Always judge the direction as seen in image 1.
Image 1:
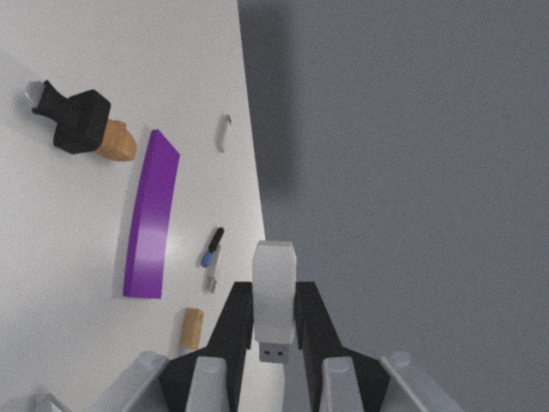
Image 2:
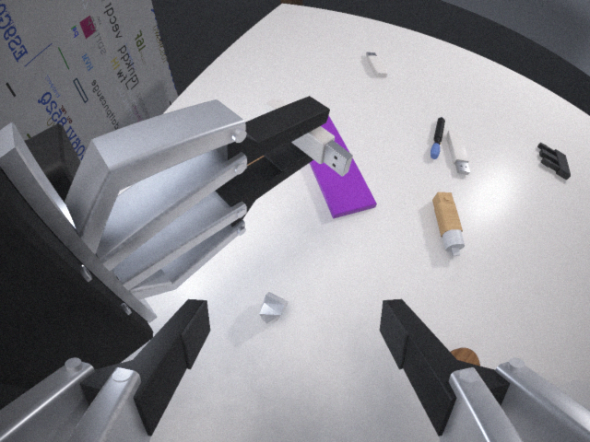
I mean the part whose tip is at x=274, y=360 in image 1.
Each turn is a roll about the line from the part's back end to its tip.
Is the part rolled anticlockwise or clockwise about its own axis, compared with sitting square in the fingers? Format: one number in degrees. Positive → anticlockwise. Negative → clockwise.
-7

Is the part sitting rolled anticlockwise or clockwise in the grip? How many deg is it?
clockwise, 7°
